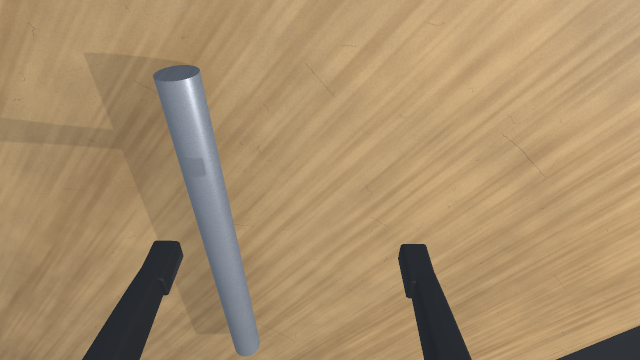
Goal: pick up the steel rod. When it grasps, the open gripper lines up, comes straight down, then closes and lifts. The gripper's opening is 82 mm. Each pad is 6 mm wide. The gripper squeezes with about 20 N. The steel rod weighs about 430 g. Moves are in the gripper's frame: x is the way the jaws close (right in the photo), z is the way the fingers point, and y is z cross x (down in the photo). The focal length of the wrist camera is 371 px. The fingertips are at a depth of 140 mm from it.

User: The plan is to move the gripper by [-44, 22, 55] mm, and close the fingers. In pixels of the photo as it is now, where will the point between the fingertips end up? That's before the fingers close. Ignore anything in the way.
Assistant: [216, 199]

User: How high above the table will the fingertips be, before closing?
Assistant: 5 mm

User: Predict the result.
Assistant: It's held firmly, and lifts cleanly.

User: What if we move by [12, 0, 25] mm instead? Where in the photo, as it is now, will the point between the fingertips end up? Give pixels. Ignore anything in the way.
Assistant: [321, 207]

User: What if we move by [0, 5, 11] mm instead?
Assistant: [292, 239]
